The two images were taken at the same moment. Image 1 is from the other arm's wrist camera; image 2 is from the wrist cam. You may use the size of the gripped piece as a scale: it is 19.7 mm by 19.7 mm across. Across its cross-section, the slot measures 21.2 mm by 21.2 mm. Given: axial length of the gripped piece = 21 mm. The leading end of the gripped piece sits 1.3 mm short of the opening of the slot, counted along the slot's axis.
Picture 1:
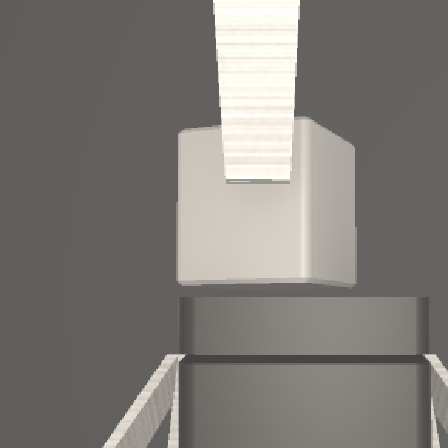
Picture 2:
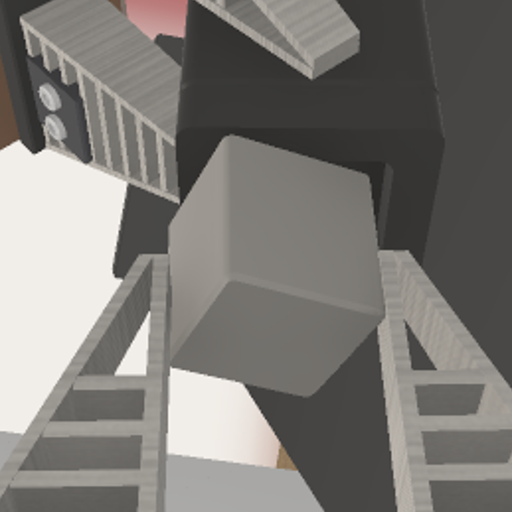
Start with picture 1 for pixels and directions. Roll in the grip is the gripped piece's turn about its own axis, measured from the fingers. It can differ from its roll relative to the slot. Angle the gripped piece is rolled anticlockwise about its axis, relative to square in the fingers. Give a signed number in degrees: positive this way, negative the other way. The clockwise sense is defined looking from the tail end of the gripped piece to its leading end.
-24
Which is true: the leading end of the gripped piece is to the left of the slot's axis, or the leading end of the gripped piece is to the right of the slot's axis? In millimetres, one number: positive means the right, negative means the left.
-4.6
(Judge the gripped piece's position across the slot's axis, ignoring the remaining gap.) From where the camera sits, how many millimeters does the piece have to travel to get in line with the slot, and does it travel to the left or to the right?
4.6 mm, to the right
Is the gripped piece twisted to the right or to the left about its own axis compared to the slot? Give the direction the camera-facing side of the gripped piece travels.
left
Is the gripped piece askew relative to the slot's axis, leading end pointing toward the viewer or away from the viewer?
toward
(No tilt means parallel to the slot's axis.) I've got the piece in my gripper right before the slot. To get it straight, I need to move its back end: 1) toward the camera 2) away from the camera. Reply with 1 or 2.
1
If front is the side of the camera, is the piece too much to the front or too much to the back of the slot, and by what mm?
Too much to the front, 5.1 mm.
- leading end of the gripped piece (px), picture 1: [269, 286]
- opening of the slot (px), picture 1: [301, 296]
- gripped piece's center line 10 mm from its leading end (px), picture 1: [269, 216]
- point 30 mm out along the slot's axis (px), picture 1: [300, 93]
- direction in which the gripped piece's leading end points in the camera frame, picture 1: [0.00, 1.00, -0.07]
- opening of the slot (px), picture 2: [305, 215]
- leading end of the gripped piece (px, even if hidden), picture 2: [267, 200]
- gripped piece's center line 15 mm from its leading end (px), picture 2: [270, 297]
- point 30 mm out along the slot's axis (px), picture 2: [310, 422]
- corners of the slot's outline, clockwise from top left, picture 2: [222, 159], [394, 161], [379, 265], [226, 263]
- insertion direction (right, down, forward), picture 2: [0.02, -0.72, 0.69]
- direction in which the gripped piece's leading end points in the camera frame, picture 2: [-0.01, -0.73, 0.69]
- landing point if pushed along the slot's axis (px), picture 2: [267, 192]
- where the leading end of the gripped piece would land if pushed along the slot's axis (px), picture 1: [269, 296]
